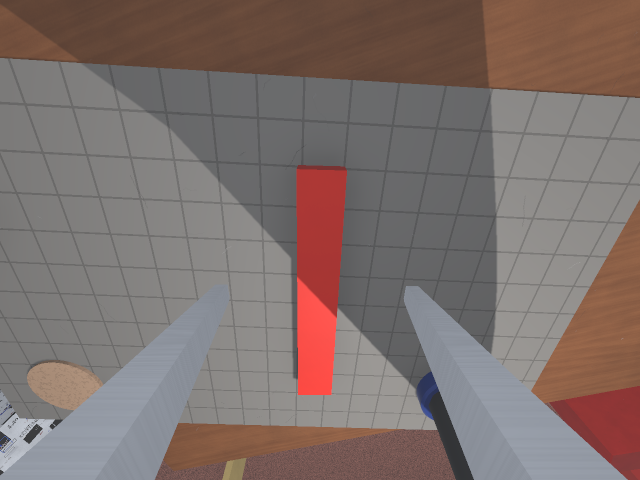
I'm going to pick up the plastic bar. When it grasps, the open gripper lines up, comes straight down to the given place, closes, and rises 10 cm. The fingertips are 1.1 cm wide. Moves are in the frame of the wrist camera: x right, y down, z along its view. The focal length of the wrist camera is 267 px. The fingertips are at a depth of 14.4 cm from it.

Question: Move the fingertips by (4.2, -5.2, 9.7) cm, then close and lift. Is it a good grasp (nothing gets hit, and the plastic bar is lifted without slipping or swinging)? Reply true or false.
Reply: false

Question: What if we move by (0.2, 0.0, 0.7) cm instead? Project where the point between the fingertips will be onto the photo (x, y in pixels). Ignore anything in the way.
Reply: (321, 289)

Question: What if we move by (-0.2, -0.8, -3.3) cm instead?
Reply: (311, 288)

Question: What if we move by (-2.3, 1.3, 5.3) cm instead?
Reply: (286, 295)

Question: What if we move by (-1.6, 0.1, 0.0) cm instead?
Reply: (287, 293)
